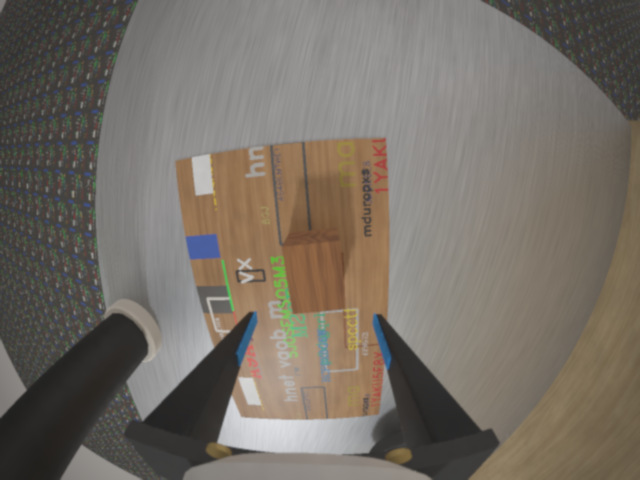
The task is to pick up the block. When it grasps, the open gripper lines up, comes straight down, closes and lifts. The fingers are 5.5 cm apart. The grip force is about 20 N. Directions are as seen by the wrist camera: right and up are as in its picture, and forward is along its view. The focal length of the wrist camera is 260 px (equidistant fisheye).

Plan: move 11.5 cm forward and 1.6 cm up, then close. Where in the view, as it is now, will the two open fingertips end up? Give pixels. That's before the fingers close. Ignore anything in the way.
(286, 263) and (347, 264)

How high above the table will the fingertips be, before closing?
1.7 cm

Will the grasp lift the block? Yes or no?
Yes

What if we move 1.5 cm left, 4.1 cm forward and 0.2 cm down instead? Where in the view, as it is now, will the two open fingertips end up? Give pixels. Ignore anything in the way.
(250, 300) and (336, 302)

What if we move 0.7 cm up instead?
(256, 303) and (373, 305)

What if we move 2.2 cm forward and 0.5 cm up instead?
(266, 297) and (365, 298)

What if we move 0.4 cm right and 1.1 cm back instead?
(260, 323) and (386, 325)

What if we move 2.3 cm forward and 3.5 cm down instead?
(269, 360) and (362, 361)

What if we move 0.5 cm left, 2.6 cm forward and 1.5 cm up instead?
(259, 277) and (355, 279)

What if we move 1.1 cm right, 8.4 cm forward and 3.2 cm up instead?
(295, 245) and (366, 246)

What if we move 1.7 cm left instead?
(224, 314) and (338, 319)
